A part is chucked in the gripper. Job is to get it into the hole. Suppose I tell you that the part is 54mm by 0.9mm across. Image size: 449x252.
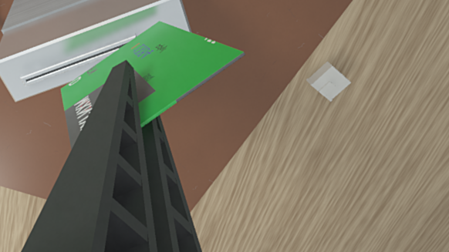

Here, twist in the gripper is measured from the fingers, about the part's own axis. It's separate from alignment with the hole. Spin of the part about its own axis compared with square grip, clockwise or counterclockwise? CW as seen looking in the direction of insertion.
clockwise
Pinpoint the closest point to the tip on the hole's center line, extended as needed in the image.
(79, 69)
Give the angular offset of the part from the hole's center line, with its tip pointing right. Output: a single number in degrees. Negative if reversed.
-6
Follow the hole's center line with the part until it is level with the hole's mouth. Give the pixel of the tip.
(109, 48)
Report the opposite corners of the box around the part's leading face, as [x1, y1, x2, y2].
[63, 22, 157, 88]
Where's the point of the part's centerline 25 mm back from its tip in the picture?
(120, 66)
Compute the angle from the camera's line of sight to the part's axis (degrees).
13
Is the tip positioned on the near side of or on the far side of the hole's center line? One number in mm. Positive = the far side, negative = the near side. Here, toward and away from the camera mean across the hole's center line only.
-6.5
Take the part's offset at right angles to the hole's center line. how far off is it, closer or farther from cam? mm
closer, 6.5 mm
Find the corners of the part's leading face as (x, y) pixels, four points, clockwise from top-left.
(63, 87), (156, 22), (157, 24), (64, 88)
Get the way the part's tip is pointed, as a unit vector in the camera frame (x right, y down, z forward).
[-0.20, -0.22, 0.95]
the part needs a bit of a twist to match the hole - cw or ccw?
cw
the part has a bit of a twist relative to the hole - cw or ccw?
ccw
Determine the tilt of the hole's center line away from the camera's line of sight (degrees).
27
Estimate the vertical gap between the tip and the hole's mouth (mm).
7.6
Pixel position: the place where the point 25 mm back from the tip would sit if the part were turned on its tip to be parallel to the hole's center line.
(114, 83)
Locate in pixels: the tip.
(110, 55)
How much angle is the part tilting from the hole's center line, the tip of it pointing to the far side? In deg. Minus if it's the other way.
+16
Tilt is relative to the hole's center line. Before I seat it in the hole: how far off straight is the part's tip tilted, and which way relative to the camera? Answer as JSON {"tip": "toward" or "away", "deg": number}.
{"tip": "away", "deg": 16}
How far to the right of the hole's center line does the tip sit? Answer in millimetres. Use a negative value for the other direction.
+14.5
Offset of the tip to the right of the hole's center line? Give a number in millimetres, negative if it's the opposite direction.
+14.5
